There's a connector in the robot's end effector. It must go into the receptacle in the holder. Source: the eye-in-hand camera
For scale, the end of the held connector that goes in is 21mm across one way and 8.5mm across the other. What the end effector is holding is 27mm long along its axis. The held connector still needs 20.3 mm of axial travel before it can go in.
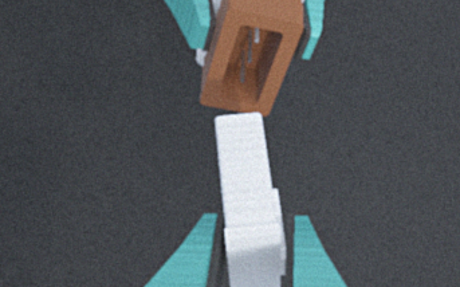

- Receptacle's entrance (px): (249, 66)
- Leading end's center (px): (239, 148)
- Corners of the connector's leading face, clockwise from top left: (214, 115), (260, 111), (262, 178), (221, 182)
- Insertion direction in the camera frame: [-0.01, -0.79, 0.61]
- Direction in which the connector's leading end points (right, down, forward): [-0.12, -0.81, 0.58]
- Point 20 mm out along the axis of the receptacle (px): (247, 139)
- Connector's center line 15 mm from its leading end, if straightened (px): (238, 211)
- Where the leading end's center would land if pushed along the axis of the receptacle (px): (242, 74)
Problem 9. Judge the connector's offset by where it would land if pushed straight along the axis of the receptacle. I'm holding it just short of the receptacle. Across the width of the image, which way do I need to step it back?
To the right.
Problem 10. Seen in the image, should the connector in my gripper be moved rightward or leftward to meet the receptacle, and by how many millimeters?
Rightward, 1.4 mm
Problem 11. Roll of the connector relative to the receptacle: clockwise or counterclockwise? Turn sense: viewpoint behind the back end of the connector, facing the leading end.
Counterclockwise
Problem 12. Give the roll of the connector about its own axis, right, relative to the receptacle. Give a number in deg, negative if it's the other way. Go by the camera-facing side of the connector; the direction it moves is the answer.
-15.8
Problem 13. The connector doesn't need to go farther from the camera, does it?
No, it doesn't.
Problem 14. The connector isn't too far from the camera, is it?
Yes, it is.
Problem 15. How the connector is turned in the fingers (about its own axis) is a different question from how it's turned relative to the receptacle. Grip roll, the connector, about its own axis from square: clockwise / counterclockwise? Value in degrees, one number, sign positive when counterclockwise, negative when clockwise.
-0.2
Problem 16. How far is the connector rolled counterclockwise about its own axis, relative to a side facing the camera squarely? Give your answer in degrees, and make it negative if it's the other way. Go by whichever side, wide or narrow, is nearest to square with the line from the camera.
-2.1
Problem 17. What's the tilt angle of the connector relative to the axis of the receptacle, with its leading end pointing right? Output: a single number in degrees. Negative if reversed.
-6.8
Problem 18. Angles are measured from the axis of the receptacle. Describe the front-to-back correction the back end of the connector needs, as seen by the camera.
Leaning toward the camera
